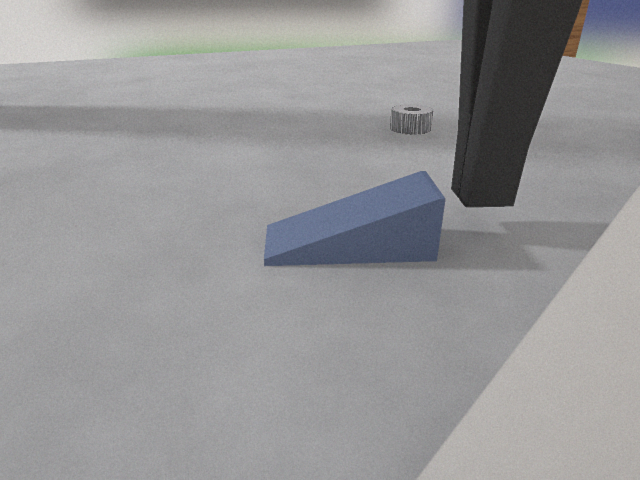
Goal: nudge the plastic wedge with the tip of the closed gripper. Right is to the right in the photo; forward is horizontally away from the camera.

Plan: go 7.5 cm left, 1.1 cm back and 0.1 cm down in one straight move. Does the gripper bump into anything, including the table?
Yes.
